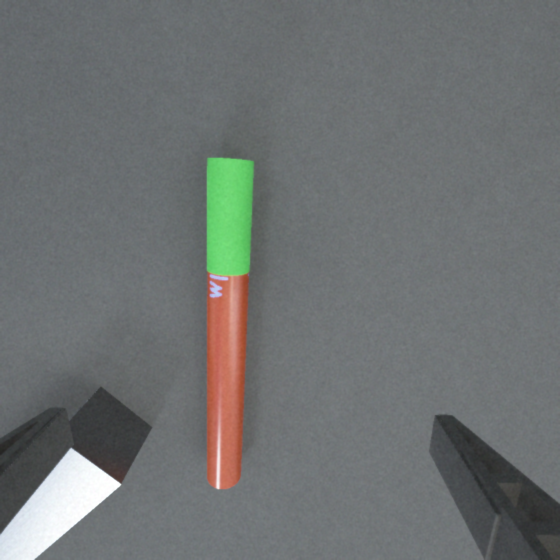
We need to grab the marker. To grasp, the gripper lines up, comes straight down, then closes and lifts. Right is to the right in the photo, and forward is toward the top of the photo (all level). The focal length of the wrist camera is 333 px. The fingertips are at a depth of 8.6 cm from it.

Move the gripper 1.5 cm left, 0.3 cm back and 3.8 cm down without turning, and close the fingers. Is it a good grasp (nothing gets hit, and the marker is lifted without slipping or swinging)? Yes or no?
No

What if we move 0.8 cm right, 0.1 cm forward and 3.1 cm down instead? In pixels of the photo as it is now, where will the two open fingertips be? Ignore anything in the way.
(149, 360) and (418, 364)

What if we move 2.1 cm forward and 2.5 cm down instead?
(108, 315) and (407, 319)
